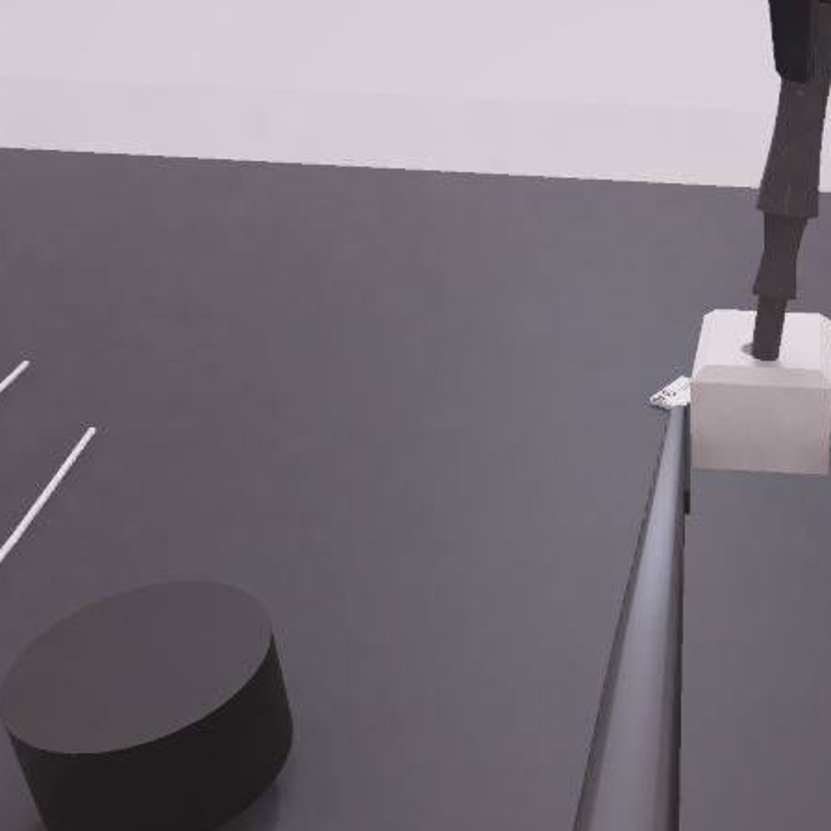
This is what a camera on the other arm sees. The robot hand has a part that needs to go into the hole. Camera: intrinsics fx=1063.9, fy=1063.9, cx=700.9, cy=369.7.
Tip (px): [764, 355]
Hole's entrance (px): [757, 348]
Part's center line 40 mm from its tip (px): [802, 100]
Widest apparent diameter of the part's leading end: 29 px
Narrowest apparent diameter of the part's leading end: 11 px
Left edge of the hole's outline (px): [741, 348]
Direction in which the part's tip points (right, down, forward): [-0.11, 0.91, 0.39]
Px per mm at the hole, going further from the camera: 2.7
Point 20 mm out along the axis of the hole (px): [761, 231]
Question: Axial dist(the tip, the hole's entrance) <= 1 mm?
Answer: Yes
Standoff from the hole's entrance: 0.4 mm
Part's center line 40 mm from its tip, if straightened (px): [774, 102]
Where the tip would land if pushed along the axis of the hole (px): [764, 358]
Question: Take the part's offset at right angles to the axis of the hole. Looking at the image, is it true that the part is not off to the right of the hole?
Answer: No
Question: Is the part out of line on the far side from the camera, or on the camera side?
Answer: On the camera side, 3.3 mm.
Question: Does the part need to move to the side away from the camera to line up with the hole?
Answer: Yes
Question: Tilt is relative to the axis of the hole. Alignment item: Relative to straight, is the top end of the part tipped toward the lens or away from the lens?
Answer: The top end is tipped 4.6° away from the lens.
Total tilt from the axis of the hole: 7.5 degrees
